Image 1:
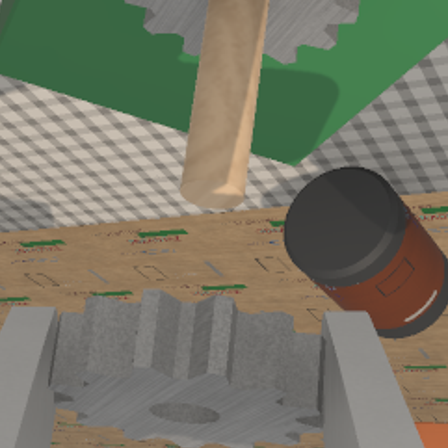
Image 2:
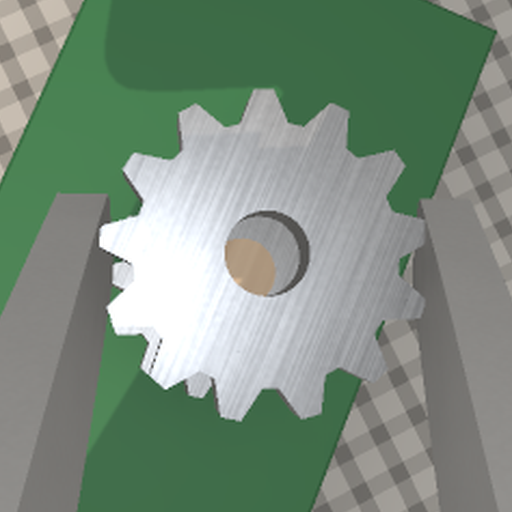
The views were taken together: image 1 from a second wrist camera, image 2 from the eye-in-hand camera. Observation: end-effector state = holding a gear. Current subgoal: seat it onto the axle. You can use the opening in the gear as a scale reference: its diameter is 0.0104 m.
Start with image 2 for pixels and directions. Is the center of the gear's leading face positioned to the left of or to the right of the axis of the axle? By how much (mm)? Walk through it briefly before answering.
Leading end at (259, 256), axle at (241, 272)
Gap along the axis ≈ 24.1 mm
Pushed straight on, it lands at (240, 267)
Its miss has a component of 1.0 px to the left
Scale that way ≈ 6.72 px/mm
Offset = 1.0 / 6.72 = 0.1 mm
Answer: 0.1 mm left
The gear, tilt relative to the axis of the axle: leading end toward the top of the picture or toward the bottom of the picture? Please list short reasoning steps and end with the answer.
Leading end at (259, 256)
10 mm back along its center line: (266, 253)
If it were straight, that would be at (268, 250)
The difference has a component of 2.6 px toward the bottom of the picture
At about 8.22 px/mm, that's 2.6 / 8.22 = 0.3 mm
Its tail end leans asin(0.3 / 10) = 2° that way, so its leading end points toward the top of the picture
Answer: Up
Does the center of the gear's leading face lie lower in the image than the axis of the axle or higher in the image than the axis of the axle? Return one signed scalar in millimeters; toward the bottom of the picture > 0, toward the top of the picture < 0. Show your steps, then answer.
Leading end at (259, 256), axle at (241, 272)
Gap along the axis ≈ 24.1 mm
Pushed straight on, it lands at (240, 267)
Its miss has a component of 4.5 px toward the top of the picture
Scale that way ≈ 6.75 px/mm
Offset = 4.5 / 6.75 = 0.7 mm
Answer: -0.7
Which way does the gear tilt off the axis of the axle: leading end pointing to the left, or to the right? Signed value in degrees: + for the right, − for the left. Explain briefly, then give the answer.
Leading end at (259, 256)
10 mm back along its center line: (266, 253)
If it were straight, that would be at (268, 250)
The difference has a component of 2.1 px to the left
At about 8.19 px/mm, that's 2.1 / 8.19 = 0.3 mm
Its tail end leans asin(0.3 / 10) = 2° that way, so its leading end points to the right
Answer: 2
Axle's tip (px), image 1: (211, 195)
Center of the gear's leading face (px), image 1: (192, 342)
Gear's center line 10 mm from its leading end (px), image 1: (185, 407)
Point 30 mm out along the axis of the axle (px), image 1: (186, 379)
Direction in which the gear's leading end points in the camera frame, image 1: [0.11, -0.91, 0.39]
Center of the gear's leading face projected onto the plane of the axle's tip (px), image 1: (212, 197)
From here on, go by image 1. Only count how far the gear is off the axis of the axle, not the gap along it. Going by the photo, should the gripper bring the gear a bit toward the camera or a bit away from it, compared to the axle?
A bit toward the camera, 0.7 mm.
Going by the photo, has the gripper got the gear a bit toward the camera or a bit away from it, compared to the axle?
A bit away from the camera, 0.7 mm.
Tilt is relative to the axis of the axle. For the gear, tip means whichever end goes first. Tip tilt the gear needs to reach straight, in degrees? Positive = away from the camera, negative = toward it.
-2°
